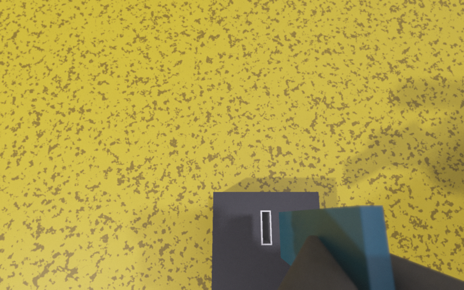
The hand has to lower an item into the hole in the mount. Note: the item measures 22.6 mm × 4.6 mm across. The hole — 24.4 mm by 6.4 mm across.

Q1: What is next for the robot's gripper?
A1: It's lined up and straight, so guide it straight in.
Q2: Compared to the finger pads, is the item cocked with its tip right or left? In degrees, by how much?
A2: 0.2 deg left
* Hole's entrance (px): (266, 227)
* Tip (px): (284, 234)
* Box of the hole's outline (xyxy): [261, 211, 270, 243]
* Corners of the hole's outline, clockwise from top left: (261, 211), (269, 211), (270, 243), (262, 243)
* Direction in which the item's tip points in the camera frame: [0.00, 0.26, 0.97]
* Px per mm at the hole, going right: 1.3
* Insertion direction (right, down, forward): [0.00, 0.26, 0.97]
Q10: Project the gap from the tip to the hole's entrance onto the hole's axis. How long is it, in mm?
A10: Hard to tell when looking along the axis: probably 57 to 80 mm. A look from the side would settle it.
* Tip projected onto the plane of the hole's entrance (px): (266, 228)
